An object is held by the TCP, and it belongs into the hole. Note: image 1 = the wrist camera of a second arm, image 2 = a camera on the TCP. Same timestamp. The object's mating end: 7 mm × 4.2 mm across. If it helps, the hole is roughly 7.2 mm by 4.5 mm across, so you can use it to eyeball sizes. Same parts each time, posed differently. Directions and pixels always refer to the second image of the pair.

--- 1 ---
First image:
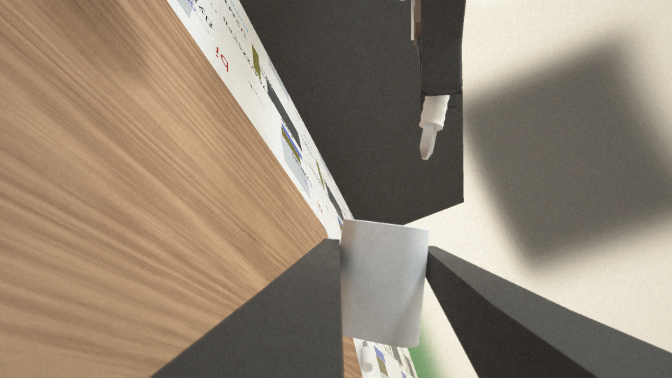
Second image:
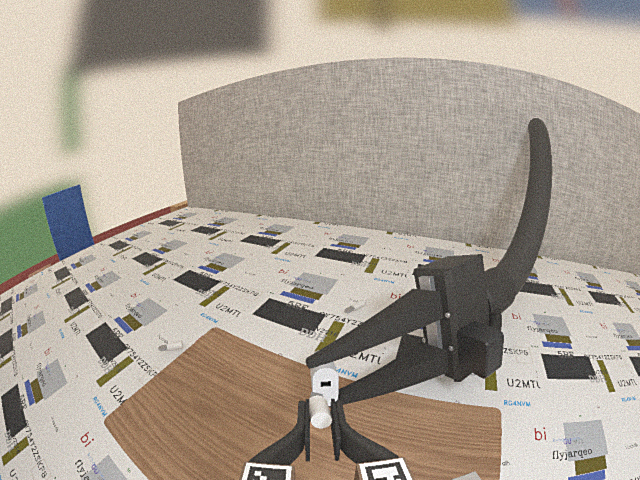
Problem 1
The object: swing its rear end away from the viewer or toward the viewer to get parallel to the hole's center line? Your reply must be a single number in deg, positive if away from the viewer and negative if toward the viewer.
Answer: +5

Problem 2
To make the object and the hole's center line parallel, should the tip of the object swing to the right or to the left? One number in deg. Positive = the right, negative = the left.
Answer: +3

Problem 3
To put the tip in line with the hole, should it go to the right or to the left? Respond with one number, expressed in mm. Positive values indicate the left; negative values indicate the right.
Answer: -7.6

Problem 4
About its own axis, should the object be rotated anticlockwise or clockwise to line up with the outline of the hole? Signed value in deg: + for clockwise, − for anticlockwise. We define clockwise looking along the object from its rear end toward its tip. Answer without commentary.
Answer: -14

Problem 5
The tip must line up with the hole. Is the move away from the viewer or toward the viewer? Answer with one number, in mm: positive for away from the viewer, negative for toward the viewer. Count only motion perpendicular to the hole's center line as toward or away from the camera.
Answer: +9.5

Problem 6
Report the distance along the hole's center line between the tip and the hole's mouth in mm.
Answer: 29.4 mm

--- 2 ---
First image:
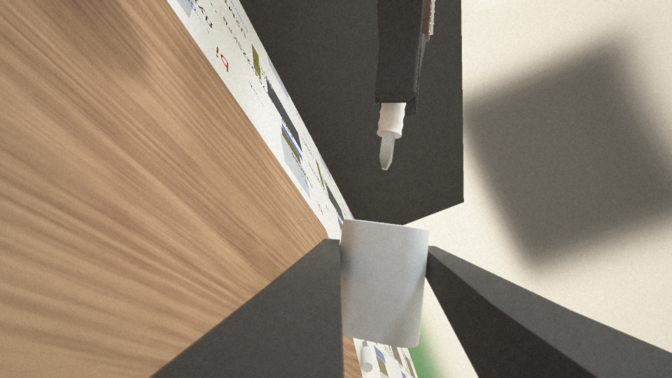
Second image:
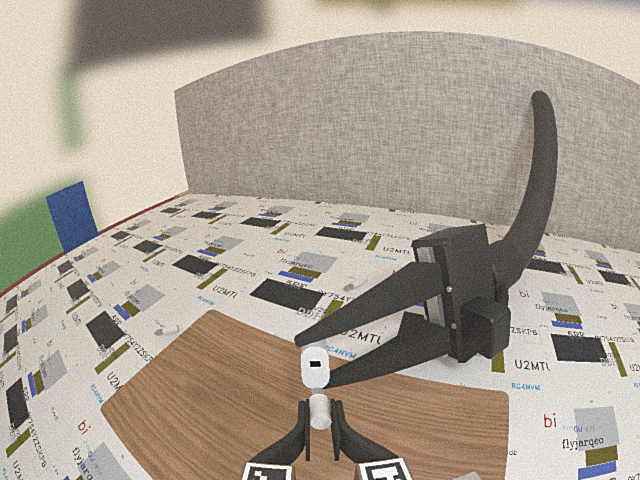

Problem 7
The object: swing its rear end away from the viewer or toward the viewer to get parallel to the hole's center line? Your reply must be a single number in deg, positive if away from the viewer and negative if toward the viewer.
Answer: +1

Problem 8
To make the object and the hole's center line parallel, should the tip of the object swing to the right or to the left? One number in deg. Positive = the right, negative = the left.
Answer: +1

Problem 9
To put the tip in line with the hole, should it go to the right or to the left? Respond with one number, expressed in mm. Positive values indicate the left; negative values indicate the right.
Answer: +0.4

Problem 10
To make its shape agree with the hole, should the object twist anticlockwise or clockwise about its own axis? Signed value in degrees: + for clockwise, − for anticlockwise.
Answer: -2

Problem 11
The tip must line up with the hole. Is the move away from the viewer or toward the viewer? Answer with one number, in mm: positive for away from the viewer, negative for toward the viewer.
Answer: -6.7

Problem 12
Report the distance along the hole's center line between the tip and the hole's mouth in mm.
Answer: 21.6 mm

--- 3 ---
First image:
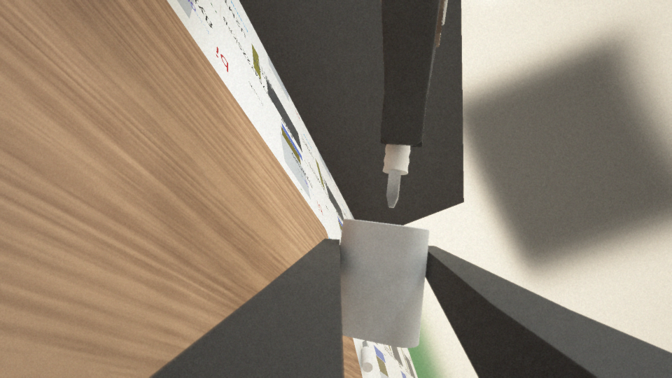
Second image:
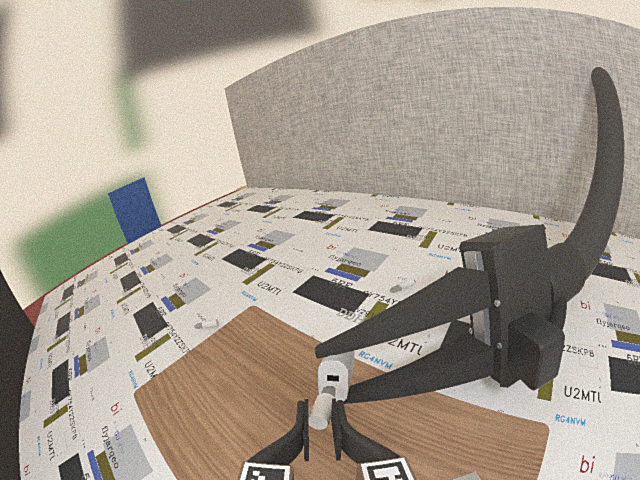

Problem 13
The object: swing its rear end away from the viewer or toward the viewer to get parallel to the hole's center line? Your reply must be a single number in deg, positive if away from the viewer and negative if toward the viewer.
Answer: 0

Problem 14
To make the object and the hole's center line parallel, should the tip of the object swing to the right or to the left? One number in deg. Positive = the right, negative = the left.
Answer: 0

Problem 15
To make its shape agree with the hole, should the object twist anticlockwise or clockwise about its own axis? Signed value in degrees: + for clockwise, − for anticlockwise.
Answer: 0

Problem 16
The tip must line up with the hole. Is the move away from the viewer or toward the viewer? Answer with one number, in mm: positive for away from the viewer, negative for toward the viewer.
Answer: -2.3

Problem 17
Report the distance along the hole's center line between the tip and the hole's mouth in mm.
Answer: 6.8 mm
